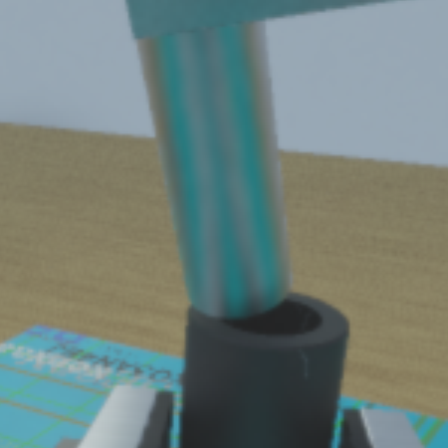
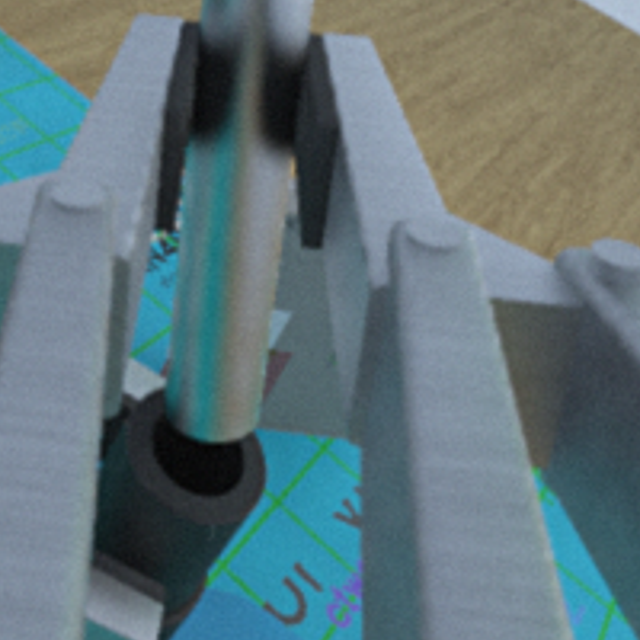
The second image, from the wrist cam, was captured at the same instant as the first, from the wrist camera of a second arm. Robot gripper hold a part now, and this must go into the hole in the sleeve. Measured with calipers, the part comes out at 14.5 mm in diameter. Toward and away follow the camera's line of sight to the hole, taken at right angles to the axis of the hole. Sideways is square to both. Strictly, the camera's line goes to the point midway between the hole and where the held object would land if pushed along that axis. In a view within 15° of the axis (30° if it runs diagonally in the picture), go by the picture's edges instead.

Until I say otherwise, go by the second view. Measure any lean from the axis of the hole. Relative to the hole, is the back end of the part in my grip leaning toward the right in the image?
No
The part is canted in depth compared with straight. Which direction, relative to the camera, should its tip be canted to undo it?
Away from the camera
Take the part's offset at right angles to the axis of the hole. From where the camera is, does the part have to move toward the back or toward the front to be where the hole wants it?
front
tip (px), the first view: [239, 284]
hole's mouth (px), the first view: [268, 314]
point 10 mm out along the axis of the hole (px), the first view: [275, 245]
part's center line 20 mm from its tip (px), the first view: [219, 156]
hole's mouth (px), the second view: [198, 449]
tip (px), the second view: [211, 407]
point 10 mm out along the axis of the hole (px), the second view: [224, 409]
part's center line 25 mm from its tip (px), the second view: [227, 261]
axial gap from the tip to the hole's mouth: 4 mm
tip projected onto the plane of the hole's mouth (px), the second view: [201, 424]
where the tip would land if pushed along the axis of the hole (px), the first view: [236, 313]
